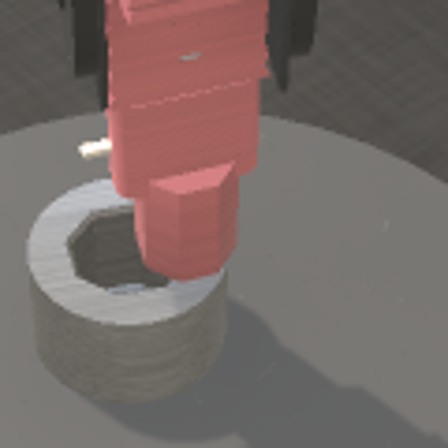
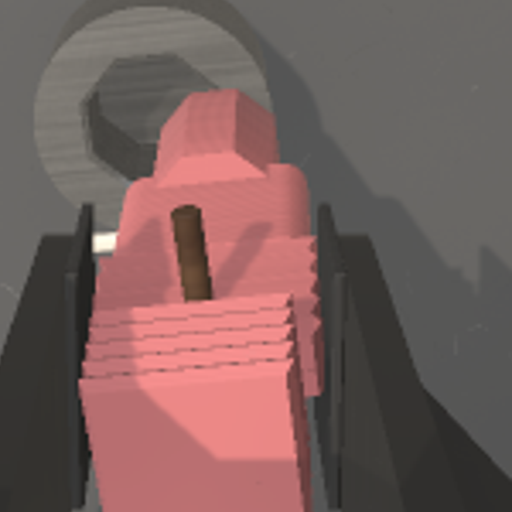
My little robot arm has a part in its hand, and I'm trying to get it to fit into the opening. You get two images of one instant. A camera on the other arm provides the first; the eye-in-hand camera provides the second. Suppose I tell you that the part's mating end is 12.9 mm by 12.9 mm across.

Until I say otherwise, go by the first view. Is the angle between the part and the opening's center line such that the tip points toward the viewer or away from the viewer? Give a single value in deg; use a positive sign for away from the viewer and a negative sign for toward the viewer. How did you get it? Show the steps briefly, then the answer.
If it were straight, the part would be seen about 43° from end-on
It's seen about 38° from end-on
Its back end leans 43 - 38 = 5° toward the viewer, so its tip points away from the viewer
=> +5

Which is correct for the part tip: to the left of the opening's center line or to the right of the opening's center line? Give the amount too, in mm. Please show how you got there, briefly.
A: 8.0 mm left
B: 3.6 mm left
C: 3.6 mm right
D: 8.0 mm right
Tip at (186, 244), opening at (128, 248)
Gap along the axis ≈ 1.4 mm
Pushed straight in, it lands at (186, 251)
Its miss has a component of 58.2 px to the right
Scale that way ≈ 7.27 px/mm
Offset = 58.2 / 7.27 = 8.0 mm
=> D

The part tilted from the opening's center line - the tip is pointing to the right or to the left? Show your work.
Tip at (186, 244)
30 mm back along its center line: (183, 94)
If it were straight, that would be at (190, 79)
The difference has a component of 6.7 px to the left
At about 8.02 px/mm, that's 6.7 / 8.02 = 0.8 mm
Its back end leans asin(0.8 / 30) = 2° that way, so its tip points to the right
=> Right
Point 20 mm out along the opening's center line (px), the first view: (126, 142)
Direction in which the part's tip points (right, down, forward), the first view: [0.00, 0.59, 0.80]
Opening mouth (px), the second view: (153, 123)
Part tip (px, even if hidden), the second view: (221, 140)
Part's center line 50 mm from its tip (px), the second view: (203, 368)
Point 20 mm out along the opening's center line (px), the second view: (147, 181)
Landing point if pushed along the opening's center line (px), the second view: (220, 137)
